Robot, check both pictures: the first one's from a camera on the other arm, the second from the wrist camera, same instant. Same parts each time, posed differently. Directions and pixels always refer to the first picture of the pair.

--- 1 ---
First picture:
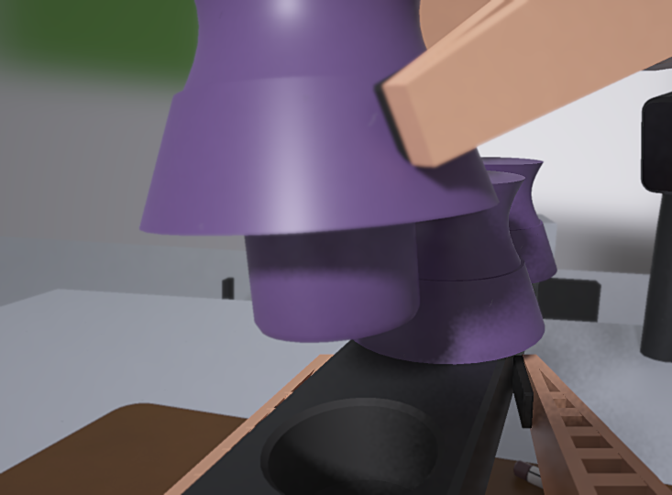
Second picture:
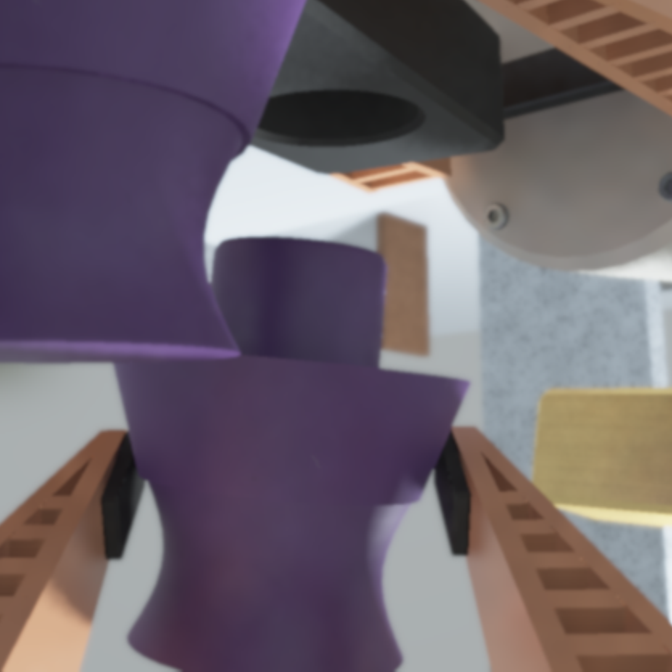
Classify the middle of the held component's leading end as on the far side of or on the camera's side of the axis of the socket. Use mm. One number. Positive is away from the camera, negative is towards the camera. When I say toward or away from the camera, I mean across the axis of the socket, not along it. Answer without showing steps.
4.1

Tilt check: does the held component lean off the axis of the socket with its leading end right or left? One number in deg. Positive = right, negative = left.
3

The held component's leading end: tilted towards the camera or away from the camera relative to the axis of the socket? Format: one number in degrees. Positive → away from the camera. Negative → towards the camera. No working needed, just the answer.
-5
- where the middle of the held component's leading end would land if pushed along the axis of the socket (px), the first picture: (343, 429)
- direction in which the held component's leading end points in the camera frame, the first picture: [0.05, 0.98, 0.17]
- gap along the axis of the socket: 19.1 mm

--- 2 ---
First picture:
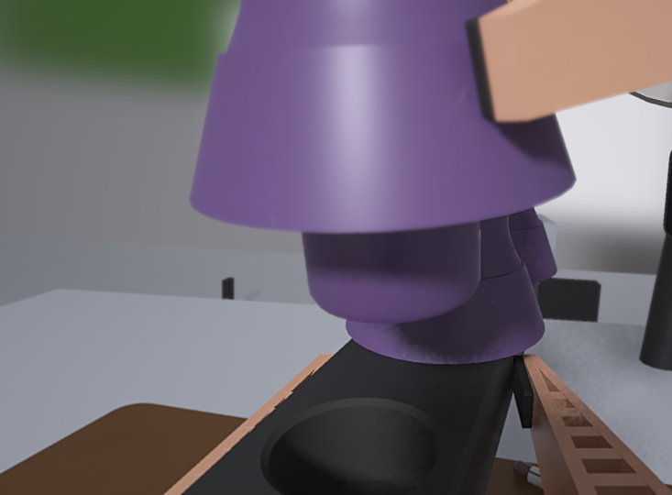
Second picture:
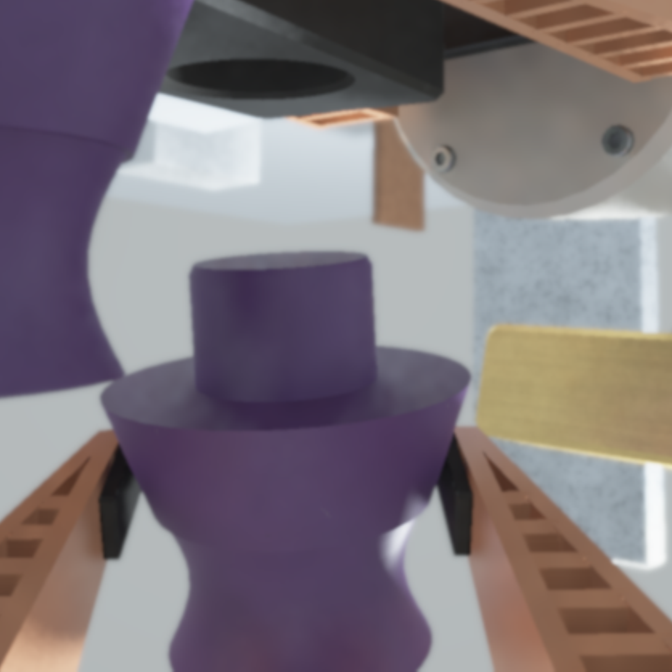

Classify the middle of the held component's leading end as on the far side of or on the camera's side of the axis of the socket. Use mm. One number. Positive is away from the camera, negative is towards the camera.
0.7

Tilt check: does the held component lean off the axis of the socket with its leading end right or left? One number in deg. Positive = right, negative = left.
4

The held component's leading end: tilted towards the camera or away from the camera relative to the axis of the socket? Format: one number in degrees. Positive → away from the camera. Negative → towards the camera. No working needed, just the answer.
6
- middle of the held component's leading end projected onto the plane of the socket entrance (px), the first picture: (397, 438)
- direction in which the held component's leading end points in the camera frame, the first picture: [0.04, 0.94, 0.34]
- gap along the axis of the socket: 24.7 mm

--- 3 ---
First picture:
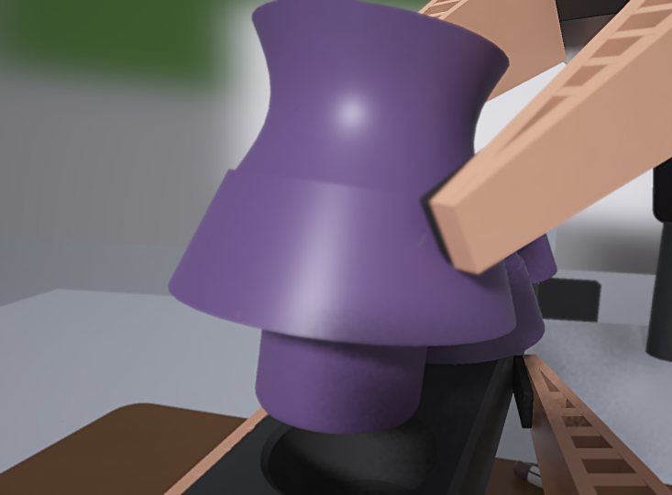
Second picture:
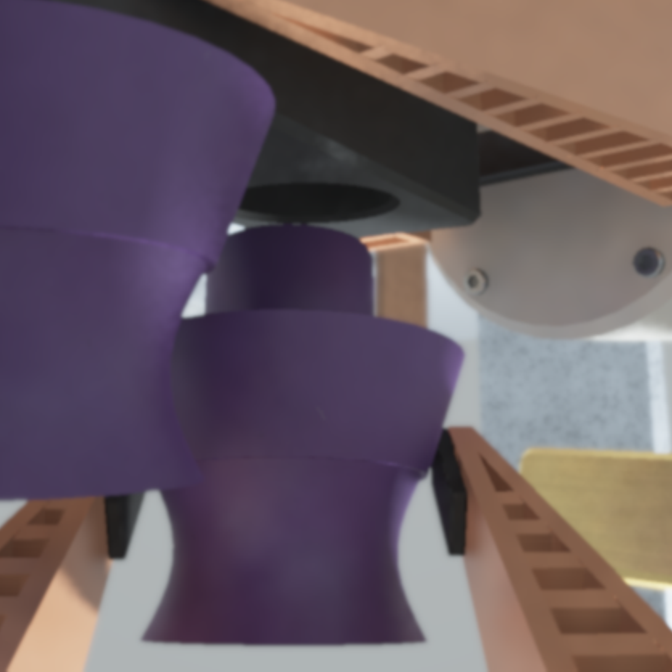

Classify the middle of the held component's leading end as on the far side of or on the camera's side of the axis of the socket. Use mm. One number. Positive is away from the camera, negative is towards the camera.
1.4

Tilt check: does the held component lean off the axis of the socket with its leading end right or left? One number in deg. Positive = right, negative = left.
-9

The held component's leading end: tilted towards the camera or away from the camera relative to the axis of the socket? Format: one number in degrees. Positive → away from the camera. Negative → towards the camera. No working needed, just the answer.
-7
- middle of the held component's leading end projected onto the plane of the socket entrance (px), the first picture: (340, 440)
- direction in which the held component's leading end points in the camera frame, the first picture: [-0.14, 0.99, 0.09]
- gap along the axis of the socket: 7.0 mm

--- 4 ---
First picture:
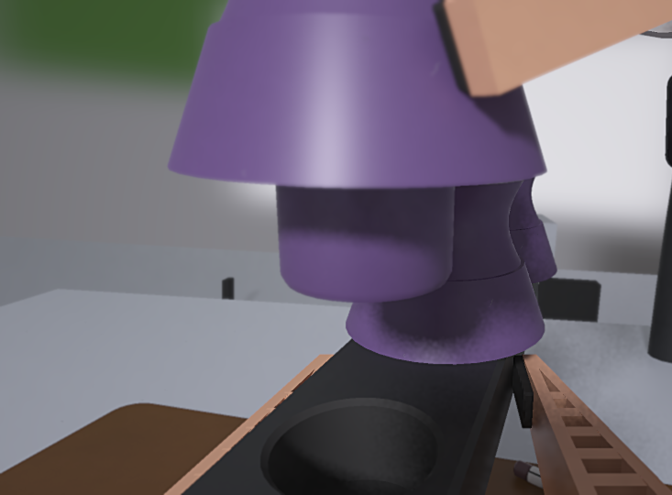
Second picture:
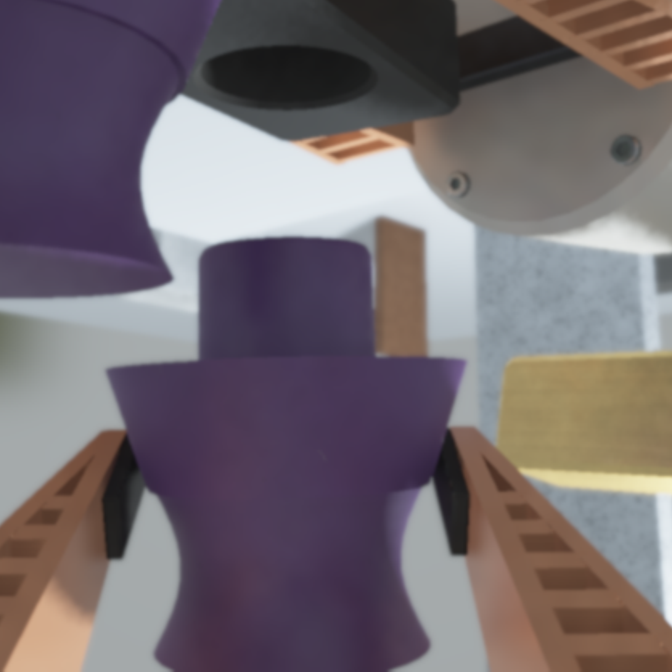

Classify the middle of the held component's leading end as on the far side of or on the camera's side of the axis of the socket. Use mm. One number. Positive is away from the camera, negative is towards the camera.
1.9

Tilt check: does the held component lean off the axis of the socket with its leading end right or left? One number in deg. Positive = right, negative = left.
0

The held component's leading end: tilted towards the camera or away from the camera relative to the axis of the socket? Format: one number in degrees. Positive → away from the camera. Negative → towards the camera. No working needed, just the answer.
1
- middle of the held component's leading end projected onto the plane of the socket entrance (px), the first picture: (371, 435)
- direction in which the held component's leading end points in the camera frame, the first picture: [-0.02, 0.97, 0.25]
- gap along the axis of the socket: 26.0 mm

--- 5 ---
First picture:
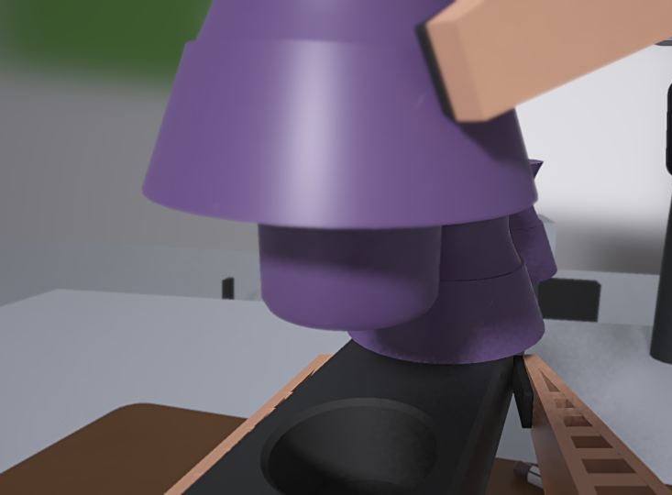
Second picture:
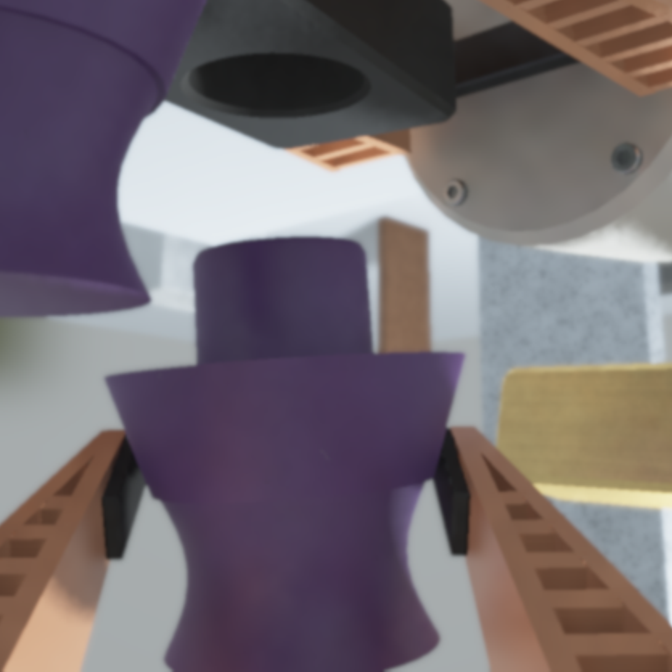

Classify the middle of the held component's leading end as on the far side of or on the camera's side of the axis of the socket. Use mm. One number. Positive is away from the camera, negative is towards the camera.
-0.3

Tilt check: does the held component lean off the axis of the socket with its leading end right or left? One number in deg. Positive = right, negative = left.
-2

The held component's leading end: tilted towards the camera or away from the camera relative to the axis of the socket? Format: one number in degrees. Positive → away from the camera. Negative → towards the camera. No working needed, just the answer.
3
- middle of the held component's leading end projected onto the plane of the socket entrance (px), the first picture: (356, 445)
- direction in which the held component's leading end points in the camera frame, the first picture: [-0.05, 0.96, 0.28]
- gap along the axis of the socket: 23.7 mm
